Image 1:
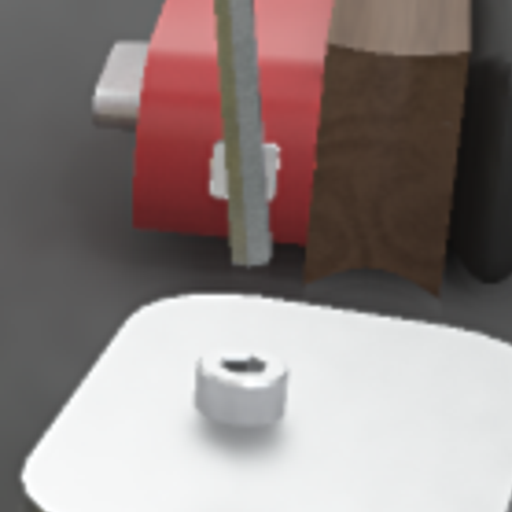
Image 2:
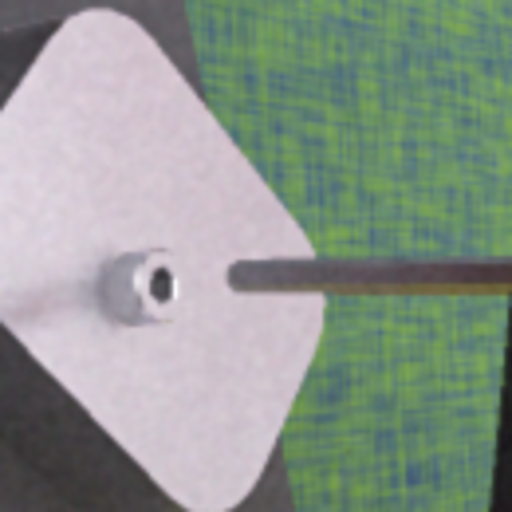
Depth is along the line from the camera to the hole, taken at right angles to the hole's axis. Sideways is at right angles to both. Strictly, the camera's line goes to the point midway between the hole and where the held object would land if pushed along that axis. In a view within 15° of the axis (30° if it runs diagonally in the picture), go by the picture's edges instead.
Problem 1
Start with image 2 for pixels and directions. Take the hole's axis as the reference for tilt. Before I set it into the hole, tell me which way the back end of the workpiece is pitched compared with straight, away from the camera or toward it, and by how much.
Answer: Toward the camera by 8°

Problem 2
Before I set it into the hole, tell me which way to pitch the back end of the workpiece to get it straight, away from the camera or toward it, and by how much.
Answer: Away from the camera by 8°

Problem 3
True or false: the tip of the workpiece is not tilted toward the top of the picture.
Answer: False
